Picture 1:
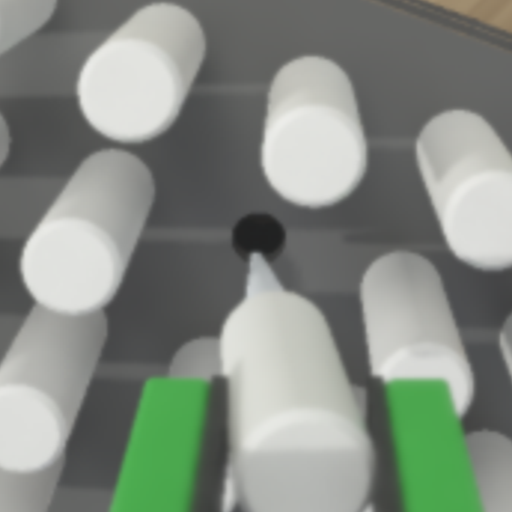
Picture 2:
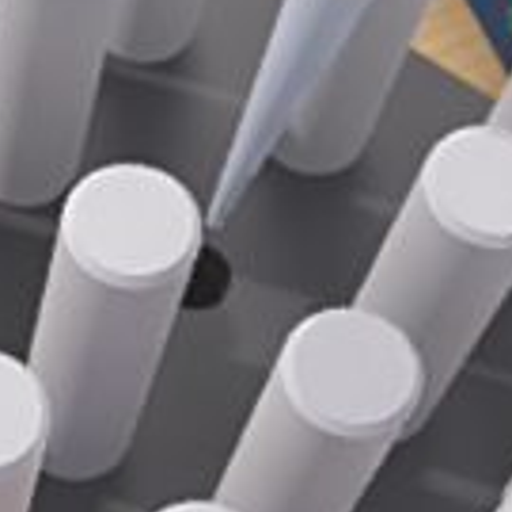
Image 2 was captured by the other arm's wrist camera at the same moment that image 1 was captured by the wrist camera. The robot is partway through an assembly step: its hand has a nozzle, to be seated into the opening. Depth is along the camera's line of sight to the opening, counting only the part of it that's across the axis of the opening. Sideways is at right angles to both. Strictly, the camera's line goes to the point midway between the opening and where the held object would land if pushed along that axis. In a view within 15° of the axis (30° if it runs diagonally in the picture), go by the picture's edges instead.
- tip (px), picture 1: [256, 257]
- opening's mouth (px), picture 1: [258, 238]
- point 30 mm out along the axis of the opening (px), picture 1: [253, 291]
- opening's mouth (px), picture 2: [194, 276]
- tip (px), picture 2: [213, 222]
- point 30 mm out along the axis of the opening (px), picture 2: [242, 142]
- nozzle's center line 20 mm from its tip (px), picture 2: [263, 122]
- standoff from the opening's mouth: 12.4 mm
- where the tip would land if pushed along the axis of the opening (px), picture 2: [194, 274]
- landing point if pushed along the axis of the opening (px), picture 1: [258, 237]
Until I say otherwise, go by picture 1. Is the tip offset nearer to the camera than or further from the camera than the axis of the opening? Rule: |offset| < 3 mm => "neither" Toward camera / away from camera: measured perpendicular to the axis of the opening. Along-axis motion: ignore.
neither
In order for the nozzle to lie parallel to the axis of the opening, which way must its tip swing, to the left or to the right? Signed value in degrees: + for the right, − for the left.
4
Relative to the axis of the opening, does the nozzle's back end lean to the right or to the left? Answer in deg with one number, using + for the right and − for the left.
4
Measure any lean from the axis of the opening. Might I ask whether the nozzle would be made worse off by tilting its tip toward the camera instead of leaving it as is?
No
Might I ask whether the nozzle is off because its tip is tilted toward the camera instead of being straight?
No
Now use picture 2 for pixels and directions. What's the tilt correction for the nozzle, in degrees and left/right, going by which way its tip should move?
4° right
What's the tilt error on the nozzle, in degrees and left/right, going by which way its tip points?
4° left
